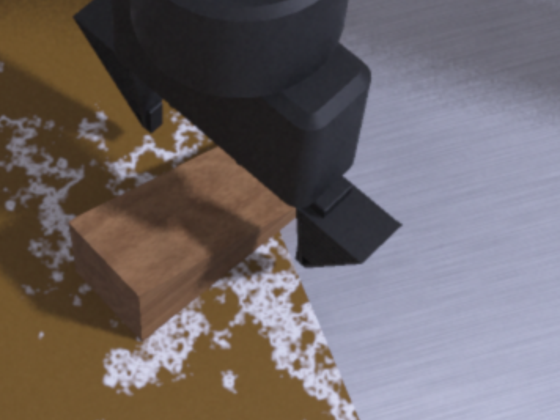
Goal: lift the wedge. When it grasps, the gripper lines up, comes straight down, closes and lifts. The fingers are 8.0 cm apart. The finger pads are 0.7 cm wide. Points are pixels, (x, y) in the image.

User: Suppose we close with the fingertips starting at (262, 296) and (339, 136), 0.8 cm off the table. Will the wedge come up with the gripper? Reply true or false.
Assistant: false
